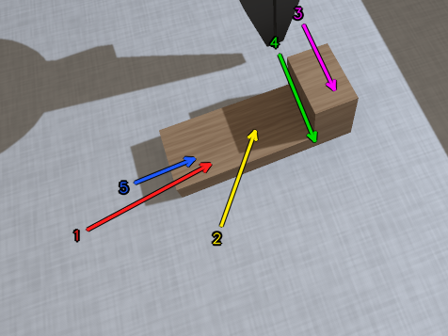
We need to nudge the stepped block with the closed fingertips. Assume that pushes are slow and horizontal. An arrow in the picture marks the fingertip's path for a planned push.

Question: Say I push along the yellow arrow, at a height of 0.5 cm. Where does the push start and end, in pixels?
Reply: From (221, 225) to (254, 131)

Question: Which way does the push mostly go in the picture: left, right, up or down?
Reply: up

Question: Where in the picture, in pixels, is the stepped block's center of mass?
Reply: (277, 118)

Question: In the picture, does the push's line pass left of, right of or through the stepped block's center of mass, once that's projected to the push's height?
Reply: Left of it

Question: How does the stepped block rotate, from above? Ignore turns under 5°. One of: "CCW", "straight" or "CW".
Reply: CW
